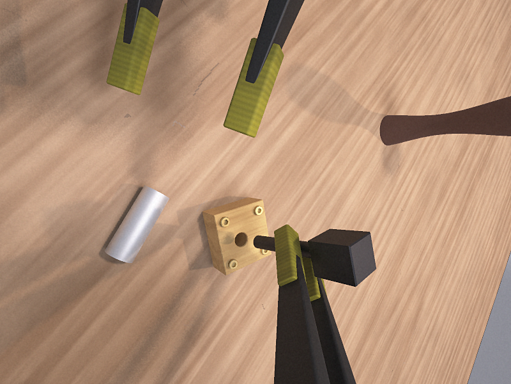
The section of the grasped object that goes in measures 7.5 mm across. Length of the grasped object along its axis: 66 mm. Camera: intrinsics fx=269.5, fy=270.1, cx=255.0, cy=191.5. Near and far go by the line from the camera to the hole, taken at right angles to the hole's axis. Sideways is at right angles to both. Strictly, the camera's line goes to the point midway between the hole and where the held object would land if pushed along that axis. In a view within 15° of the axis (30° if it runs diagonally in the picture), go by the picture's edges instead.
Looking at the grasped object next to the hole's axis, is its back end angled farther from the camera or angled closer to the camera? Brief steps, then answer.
Leading end at (257, 241)
50 mm back along its center line: (330, 253)
If it were straight, that would be at (323, 268)
The difference has a component of 2.3 px farther from the camera
At about 1.51 px/mm, that's 2.3 / 1.51 = 1.5 mm
Its back end leans asin(1.5 / 50) = 2° that way, so its leading end points closer to the camera
Answer: farther
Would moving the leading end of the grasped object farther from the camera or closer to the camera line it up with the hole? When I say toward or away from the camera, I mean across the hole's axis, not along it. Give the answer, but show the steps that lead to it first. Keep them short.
Leading end at (257, 241), hole at (241, 239)
Gap along the axis ≈ 12.5 mm
Pushed straight in, it lands at (246, 237)
Its miss has a component of 3.6 px farther from the camera
Scale that way ≈ 1.33 px/mm
Offset = 3.6 / 1.33 = 2.7 mm
Answer: closer
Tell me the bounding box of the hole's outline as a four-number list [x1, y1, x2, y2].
[235, 232, 247, 246]
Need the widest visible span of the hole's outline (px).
15 px
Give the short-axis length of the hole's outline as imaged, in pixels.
12 px
